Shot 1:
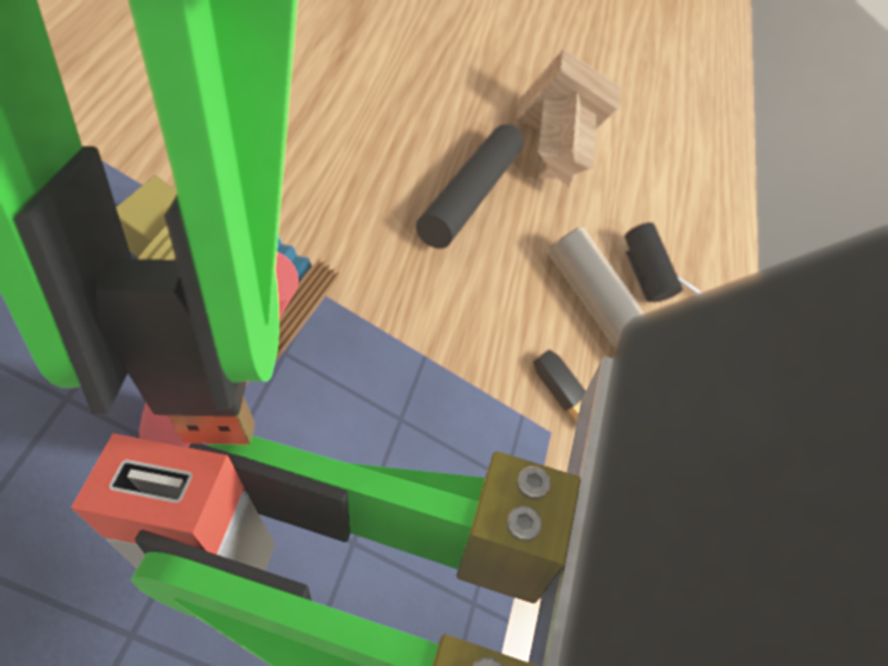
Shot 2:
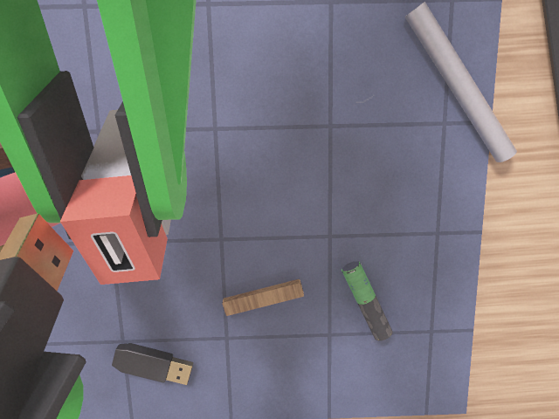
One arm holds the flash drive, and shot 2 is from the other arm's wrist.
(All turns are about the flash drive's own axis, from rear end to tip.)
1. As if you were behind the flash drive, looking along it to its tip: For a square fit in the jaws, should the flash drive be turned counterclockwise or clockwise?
counterclockwise
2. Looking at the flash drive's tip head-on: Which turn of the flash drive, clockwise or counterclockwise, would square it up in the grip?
clockwise
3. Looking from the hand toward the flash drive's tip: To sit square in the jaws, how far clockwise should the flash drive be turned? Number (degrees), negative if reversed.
-4
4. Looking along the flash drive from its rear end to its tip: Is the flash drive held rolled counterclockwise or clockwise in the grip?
clockwise
